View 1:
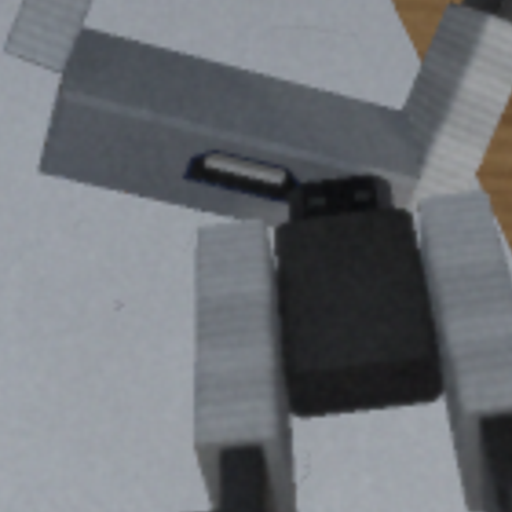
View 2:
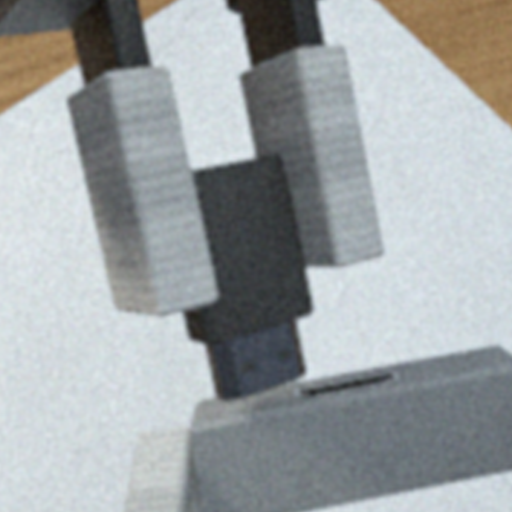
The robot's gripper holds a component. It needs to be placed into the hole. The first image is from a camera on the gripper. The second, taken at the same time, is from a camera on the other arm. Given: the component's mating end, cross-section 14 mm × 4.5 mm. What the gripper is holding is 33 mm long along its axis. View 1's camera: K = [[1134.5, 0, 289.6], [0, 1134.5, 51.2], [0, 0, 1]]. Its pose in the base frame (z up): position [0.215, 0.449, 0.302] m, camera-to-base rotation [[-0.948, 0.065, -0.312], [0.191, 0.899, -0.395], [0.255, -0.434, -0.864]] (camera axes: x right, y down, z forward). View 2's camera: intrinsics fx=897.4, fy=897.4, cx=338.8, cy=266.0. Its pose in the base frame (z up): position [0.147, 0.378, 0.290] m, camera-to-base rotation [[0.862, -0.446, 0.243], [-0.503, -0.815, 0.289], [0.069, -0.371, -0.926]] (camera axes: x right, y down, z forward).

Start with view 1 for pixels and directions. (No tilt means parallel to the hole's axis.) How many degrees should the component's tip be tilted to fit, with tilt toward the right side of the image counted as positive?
2°
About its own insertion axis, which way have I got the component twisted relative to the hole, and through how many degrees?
Counterclockwise, through 26 degrees.
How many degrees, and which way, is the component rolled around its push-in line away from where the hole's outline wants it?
26° counterclockwise.
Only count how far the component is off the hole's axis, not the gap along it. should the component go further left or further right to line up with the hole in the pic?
further left
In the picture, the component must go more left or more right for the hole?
More left
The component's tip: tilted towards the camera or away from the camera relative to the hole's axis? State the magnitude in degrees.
Towards, 1°
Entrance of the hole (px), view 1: (244, 175)
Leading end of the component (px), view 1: (338, 189)
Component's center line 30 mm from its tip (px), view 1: (362, 367)
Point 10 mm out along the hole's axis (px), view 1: (244, 226)
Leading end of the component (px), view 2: (265, 387)
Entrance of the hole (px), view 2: (346, 385)
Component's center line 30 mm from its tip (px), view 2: (222, 185)
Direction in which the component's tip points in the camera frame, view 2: [0.19, 0.97, 0.12]
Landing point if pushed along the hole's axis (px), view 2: (269, 407)
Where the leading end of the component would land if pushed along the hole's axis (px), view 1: (337, 174)
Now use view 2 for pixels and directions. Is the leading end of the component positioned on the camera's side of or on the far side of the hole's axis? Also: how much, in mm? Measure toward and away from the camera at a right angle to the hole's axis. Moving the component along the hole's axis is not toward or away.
Camera's side, 4.5 mm
